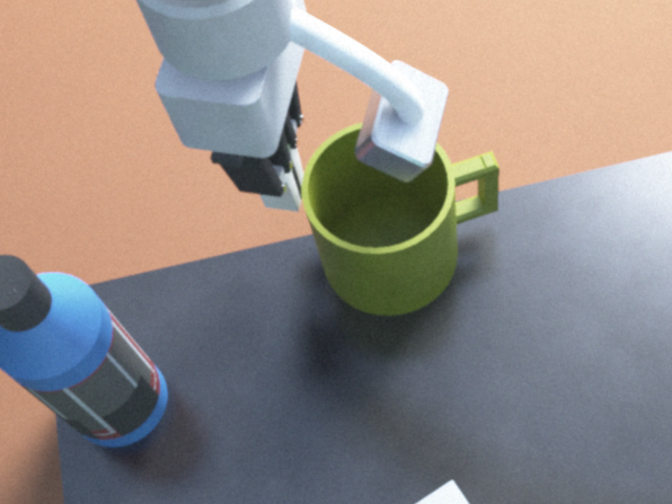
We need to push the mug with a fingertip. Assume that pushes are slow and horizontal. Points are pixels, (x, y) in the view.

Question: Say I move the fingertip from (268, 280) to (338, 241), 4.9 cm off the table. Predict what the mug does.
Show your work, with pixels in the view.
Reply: In the view, it goes mostly right.
The center of mass is at (394, 224). Projected to the push's height, it's at (392, 212).
The push's line passes through the center of mass.
Pushing right, through the center of mass, slides it with almost no turn.
Answer: It slides along with almost no turn.
